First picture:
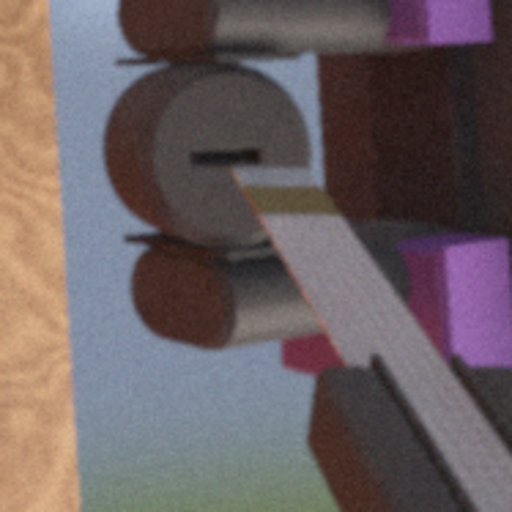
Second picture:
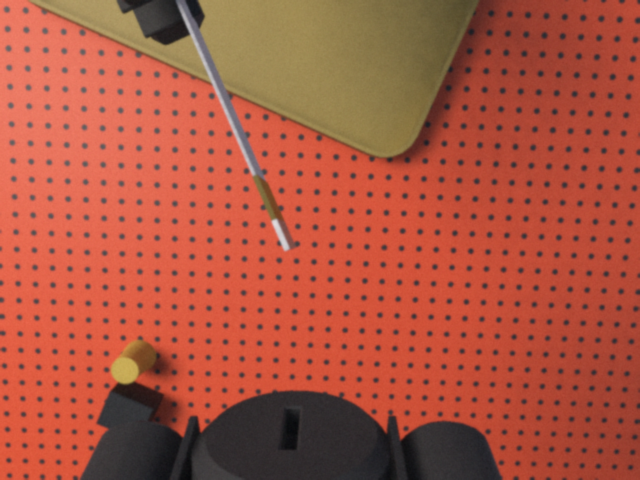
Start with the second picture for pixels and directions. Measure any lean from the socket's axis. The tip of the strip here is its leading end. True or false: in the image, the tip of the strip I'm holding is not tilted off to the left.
True
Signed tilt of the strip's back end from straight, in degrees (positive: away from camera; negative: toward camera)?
+10°
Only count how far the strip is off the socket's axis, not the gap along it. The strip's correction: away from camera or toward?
Toward the camera.
